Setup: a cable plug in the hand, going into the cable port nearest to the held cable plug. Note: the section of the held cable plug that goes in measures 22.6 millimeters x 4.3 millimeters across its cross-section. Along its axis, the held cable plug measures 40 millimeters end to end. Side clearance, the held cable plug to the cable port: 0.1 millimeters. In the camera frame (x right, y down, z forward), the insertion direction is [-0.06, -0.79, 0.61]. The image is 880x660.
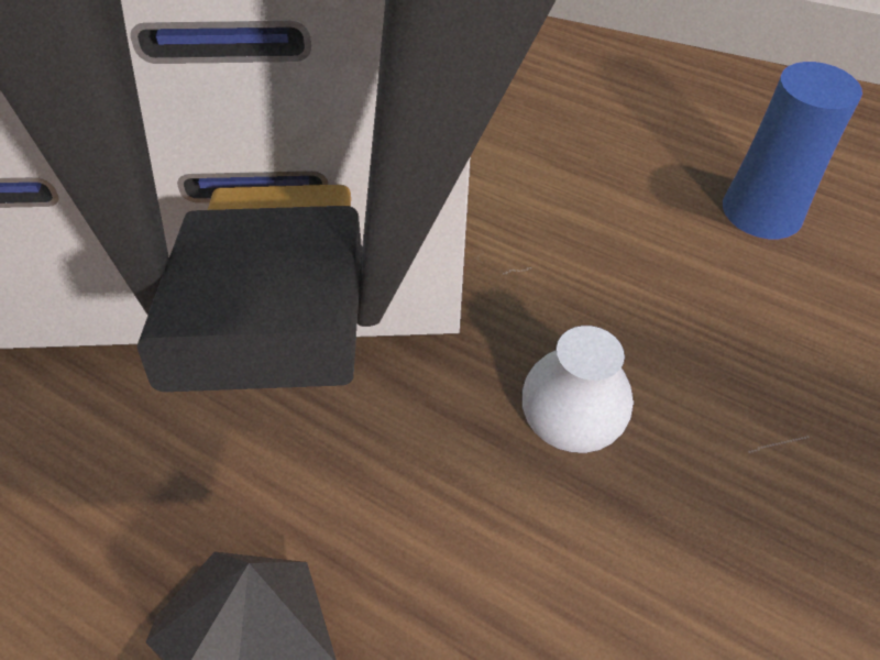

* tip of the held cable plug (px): [282, 196]
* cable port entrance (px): [253, 187]
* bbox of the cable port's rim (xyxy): [183, 175, 323, 198]
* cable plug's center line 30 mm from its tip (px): [258, 312]
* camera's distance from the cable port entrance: 13.9 cm
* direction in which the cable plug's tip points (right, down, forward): [-0.04, -0.65, 0.76]
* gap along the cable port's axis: 2.6 mm
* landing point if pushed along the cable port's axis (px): [283, 186]
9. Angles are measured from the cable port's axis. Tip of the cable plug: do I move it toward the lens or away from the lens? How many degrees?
Toward the lens, 11.0°
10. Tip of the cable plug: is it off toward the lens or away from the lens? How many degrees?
Away from the lens, 11.0°
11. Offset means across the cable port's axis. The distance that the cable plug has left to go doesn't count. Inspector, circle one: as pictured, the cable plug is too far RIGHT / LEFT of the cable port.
Right
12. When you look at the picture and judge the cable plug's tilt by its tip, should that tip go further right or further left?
The tip should go further left.
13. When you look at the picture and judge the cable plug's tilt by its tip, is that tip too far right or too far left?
The tip is too far right.
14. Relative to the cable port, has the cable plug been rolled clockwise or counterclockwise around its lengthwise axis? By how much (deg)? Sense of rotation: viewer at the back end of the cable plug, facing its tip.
counterclockwise, 1.4 degrees
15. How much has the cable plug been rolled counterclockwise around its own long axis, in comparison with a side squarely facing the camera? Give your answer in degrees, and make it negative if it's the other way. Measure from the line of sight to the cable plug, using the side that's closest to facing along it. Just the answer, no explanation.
18.1
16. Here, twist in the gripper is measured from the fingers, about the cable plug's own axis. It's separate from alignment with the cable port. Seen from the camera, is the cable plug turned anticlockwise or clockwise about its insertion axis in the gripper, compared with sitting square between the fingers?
Anticlockwise
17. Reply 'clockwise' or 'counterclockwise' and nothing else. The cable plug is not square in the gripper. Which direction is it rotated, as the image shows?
counterclockwise
